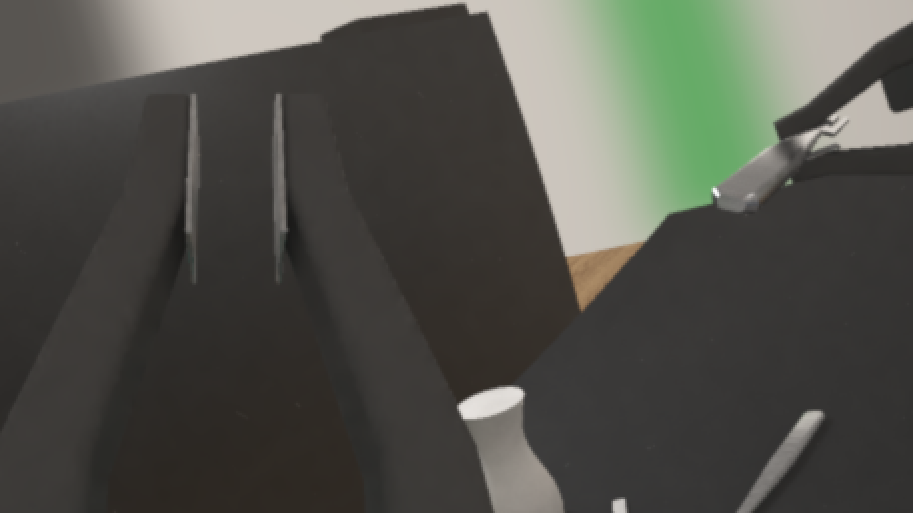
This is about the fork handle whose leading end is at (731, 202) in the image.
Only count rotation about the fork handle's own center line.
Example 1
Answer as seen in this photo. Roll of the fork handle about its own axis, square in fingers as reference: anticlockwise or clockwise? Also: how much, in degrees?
Clockwise, 28°

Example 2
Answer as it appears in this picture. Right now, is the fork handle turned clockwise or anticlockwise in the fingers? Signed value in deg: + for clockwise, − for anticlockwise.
28

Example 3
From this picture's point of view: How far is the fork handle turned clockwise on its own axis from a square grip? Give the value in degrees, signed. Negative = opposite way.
28

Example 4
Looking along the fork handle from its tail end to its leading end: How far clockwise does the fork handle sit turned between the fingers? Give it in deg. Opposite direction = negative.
-28
